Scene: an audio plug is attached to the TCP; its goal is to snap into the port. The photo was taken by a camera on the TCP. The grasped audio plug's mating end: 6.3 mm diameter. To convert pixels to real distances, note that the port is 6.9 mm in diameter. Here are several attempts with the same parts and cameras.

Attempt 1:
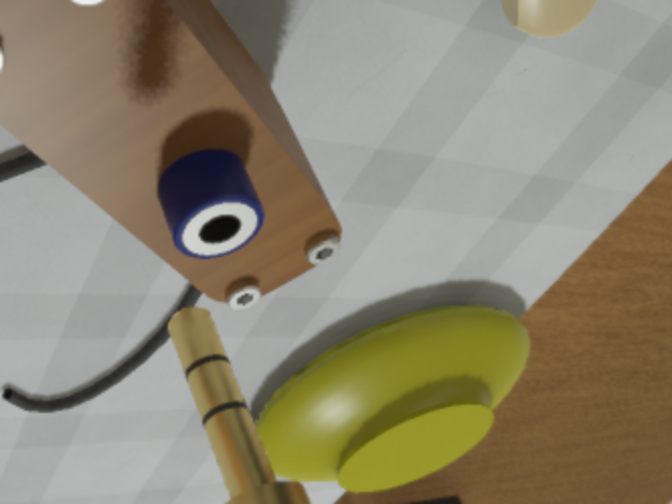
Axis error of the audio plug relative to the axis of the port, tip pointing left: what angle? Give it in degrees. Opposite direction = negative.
1
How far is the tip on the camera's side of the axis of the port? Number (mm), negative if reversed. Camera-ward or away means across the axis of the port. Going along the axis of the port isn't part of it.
3.3
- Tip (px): (187, 316)
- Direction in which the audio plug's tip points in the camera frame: [-0.35, -0.81, 0.48]

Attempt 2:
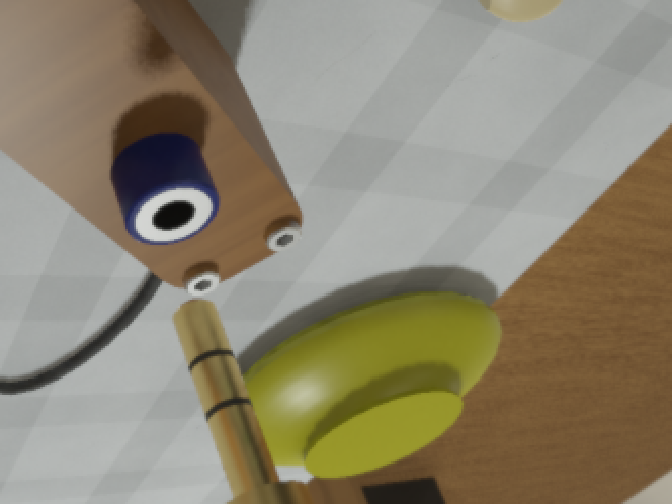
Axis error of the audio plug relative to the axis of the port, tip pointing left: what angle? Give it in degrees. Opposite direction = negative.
0
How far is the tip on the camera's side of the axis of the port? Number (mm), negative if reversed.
0.2
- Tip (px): (192, 307)
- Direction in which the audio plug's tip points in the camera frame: [-0.34, -0.83, 0.44]

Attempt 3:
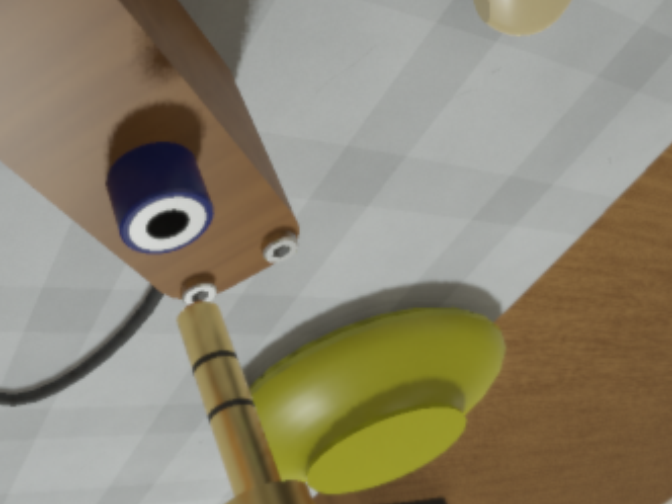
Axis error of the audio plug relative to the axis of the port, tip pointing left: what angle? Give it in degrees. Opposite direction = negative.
0
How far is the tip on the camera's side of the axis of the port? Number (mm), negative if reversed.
0.0
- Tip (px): (196, 310)
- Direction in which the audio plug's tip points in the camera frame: [-0.32, -0.82, 0.46]

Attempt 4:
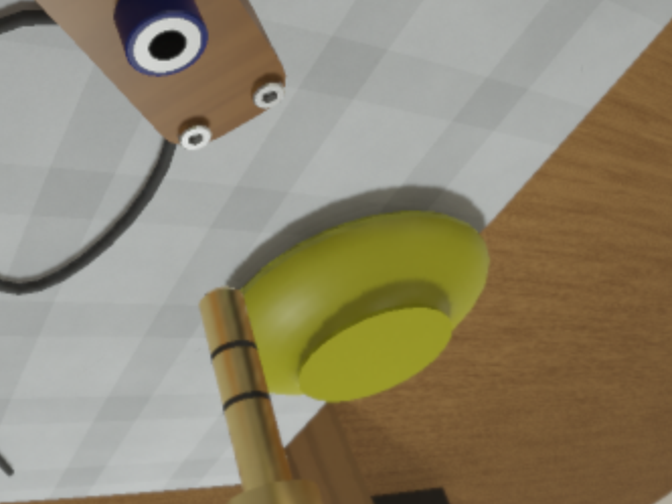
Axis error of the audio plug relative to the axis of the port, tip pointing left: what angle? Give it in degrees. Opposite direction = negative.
-5
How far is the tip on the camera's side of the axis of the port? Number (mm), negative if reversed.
-1.2
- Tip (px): (219, 295)
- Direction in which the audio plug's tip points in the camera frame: [-0.25, -0.87, 0.43]

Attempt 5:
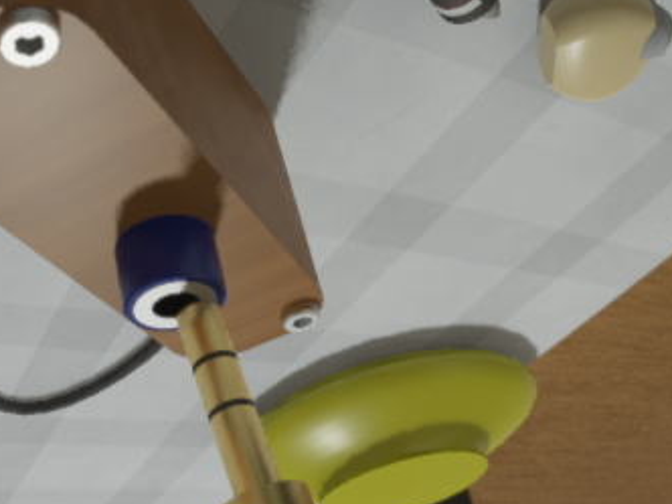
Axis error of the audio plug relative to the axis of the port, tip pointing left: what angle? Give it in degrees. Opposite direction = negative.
6
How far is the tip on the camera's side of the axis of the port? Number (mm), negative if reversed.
-1.7
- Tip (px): (196, 310)
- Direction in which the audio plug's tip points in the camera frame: [-0.32, -0.82, 0.46]

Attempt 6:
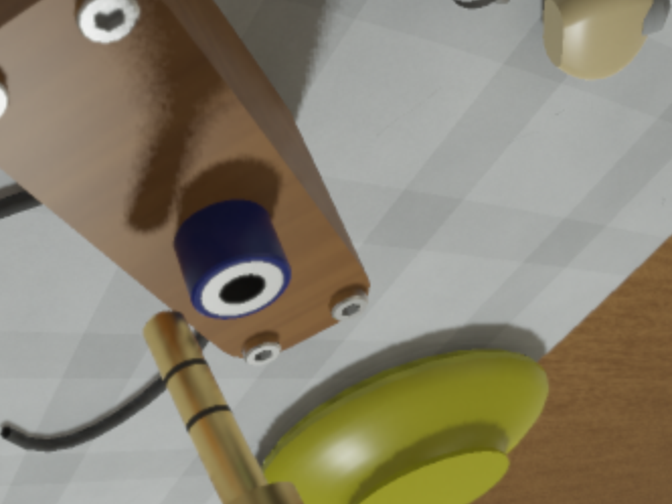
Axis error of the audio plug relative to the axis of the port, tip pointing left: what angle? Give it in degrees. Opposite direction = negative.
7
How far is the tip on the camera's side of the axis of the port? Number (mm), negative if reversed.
-0.3
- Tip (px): (161, 320)
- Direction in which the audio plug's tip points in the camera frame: [-0.44, -0.79, 0.43]

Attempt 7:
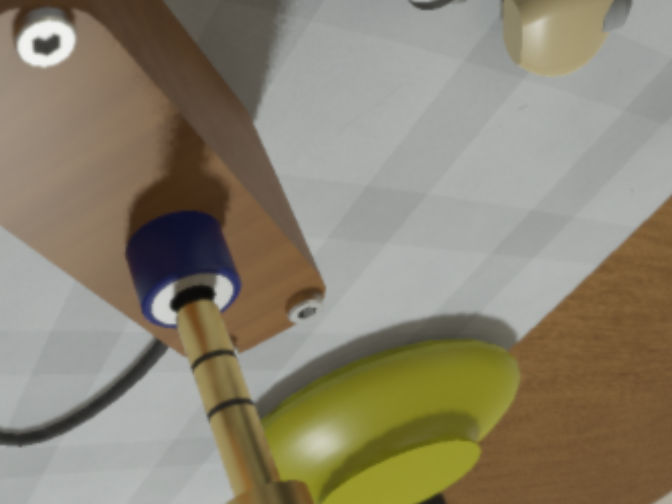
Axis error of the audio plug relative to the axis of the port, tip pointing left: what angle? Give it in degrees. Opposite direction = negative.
0
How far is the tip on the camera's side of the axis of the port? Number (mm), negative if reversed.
0.1
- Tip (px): (195, 308)
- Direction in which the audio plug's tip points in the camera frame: [-0.33, -0.83, 0.45]

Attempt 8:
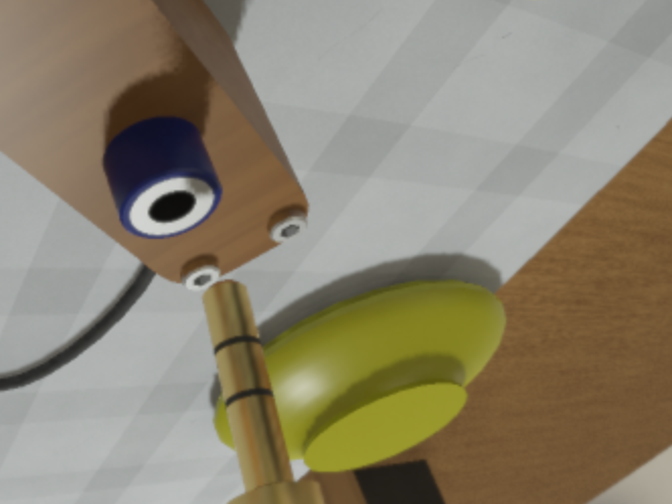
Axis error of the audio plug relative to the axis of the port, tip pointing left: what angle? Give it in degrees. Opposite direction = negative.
-7
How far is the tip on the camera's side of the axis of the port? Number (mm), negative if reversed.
-6.6
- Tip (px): (223, 287)
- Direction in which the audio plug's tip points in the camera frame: [-0.23, -0.89, 0.39]
